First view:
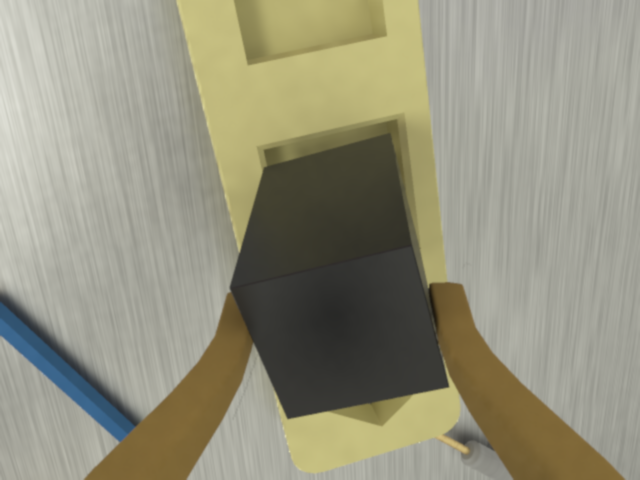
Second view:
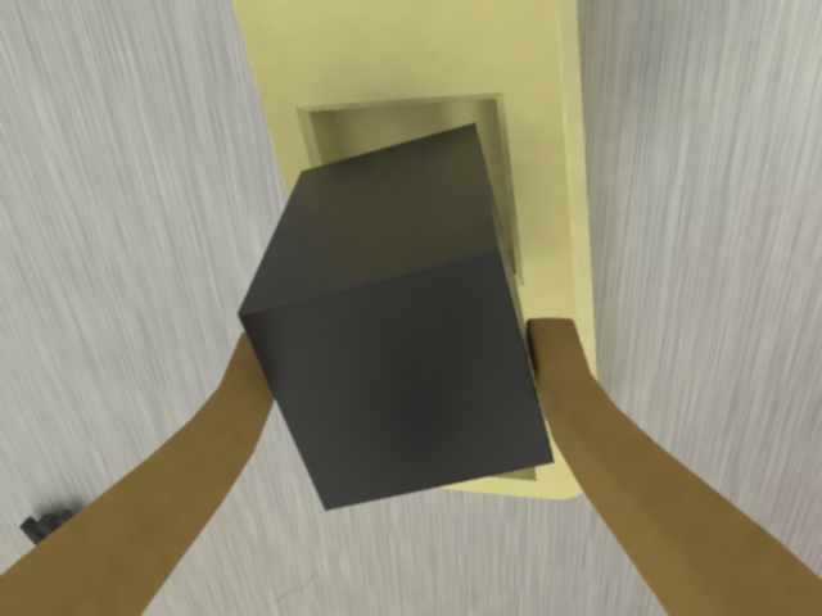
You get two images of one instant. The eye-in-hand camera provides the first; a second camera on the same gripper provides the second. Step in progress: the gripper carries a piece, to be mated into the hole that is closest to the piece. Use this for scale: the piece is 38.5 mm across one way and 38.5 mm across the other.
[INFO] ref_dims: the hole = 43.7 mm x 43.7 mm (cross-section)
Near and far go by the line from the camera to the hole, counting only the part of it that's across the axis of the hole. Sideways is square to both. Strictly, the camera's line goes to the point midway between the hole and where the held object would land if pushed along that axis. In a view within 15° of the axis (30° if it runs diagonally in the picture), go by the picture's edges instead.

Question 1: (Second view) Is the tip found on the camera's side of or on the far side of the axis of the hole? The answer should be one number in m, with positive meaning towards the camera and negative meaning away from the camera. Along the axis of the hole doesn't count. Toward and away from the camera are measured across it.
0.000
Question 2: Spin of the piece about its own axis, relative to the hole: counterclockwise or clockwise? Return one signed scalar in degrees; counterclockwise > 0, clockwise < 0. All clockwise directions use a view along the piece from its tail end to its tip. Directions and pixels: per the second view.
7
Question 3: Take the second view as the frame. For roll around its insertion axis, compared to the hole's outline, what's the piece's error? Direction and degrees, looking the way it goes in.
Counterclockwise 7°
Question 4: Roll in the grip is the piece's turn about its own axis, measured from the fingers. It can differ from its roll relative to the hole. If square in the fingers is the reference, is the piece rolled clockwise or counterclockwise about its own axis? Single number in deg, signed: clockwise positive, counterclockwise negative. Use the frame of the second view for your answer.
-13
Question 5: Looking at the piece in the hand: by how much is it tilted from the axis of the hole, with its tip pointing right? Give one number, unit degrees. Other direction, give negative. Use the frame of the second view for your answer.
-10
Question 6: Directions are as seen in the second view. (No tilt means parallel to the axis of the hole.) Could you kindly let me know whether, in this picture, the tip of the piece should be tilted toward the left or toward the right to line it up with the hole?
The tip should be tilted toward the right.
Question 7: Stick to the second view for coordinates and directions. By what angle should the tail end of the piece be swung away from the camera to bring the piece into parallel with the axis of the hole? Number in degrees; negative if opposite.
14
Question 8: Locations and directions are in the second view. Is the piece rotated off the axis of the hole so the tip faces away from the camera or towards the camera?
Away
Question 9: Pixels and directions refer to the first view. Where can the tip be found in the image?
(343, 206)
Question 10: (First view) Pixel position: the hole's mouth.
(343, 200)
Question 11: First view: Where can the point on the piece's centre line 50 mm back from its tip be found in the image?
(344, 299)
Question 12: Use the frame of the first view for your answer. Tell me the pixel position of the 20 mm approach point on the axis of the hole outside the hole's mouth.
(361, 220)
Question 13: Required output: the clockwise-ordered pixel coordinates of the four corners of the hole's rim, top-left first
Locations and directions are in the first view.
(264, 151), (399, 119), (414, 245), (291, 277)
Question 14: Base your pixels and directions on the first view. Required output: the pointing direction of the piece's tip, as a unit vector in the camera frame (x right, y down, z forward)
[0.03, -0.49, 0.87]
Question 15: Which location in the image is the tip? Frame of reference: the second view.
(412, 228)
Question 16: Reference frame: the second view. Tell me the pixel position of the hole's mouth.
(412, 199)
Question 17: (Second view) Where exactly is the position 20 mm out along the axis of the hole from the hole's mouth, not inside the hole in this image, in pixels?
(386, 242)
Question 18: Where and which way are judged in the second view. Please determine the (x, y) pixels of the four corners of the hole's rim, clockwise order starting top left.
(305, 114), (494, 102), (515, 279), (346, 277)
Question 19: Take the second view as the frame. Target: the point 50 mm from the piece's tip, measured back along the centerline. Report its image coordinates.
(406, 341)
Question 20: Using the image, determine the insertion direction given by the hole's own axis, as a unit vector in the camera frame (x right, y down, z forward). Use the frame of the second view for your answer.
[0.28, -0.57, 0.77]
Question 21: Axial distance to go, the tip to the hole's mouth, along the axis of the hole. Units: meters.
0.010 m
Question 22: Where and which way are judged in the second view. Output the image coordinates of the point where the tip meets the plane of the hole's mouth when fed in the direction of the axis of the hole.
(424, 206)
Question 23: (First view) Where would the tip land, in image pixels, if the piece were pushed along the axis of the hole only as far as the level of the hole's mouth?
(335, 197)
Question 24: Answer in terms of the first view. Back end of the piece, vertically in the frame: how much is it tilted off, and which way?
8°, down
